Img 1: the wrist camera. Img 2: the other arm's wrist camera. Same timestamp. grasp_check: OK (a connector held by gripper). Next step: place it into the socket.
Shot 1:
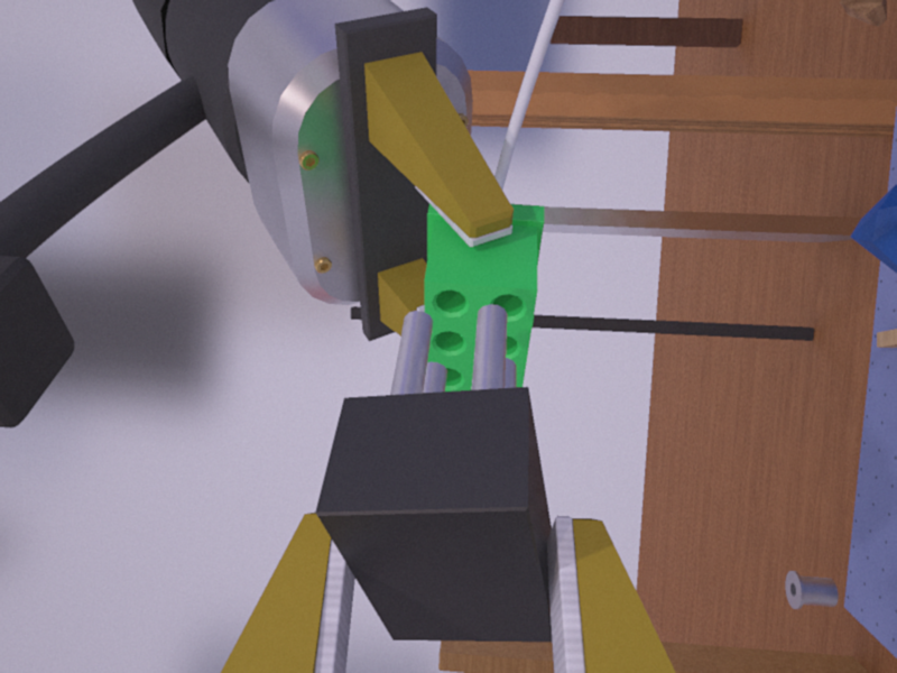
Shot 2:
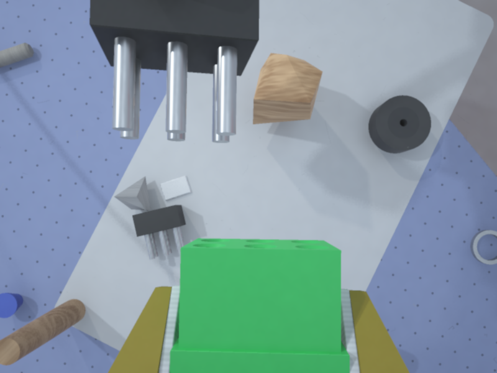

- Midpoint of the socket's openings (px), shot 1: [476, 345]
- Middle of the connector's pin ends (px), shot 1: [467, 369]
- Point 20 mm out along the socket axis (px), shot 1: [470, 416]
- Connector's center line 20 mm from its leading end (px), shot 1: [459, 466]
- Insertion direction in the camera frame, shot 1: [0.08, -0.71, 0.70]
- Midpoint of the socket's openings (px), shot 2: [260, 243]
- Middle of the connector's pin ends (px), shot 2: [175, 136]
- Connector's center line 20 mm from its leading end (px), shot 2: [177, 58]
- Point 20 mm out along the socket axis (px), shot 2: [261, 163]
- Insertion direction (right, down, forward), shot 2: [-0.01, 1.00, -0.05]
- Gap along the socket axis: 0.027 m
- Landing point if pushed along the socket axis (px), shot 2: [173, 242]
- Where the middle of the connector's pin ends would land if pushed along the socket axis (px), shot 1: [476, 270]
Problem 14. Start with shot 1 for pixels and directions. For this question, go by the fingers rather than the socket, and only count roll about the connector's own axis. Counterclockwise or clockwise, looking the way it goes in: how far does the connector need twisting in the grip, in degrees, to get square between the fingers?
clockwise, 11 degrees
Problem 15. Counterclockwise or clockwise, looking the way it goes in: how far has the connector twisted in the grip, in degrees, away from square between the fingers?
counterclockwise, 11 degrees
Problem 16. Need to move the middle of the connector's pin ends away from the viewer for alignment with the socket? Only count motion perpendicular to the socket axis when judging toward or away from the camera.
Yes
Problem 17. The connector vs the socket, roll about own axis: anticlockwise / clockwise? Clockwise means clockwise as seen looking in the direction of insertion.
Anticlockwise
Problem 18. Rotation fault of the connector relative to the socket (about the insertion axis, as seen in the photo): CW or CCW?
CCW
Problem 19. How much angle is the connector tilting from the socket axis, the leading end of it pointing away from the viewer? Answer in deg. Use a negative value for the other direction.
0
